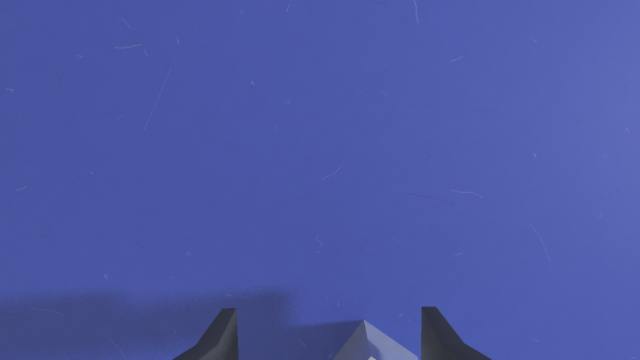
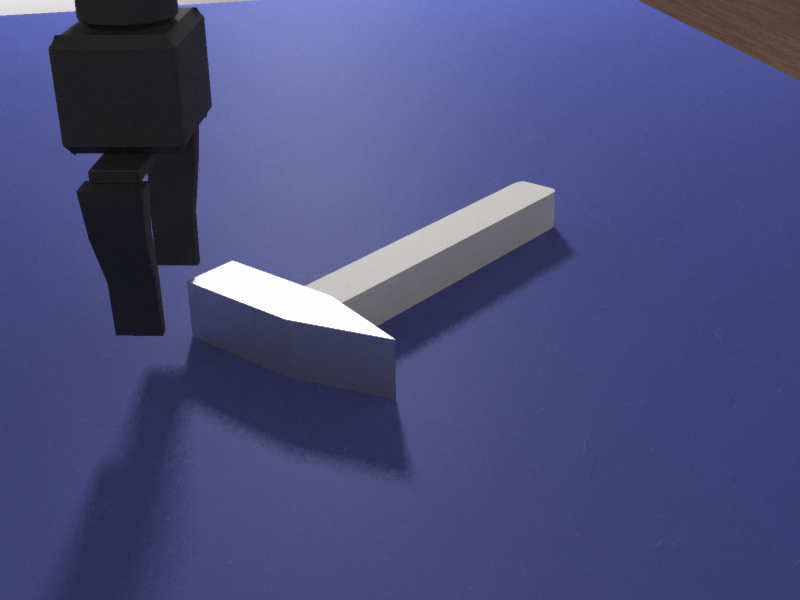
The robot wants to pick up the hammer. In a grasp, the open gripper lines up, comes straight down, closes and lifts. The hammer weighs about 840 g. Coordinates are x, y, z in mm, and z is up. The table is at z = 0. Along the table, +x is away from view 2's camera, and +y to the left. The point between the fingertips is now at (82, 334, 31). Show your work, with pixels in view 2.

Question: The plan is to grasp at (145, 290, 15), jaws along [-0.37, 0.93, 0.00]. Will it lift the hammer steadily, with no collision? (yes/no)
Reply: Open fingertips: (198, 282) and (327, 260)
Their height above the table: 15 mm
Way in: clear.
Between the pads: nothing. They close 5 mm to the side of it.
Answer: no
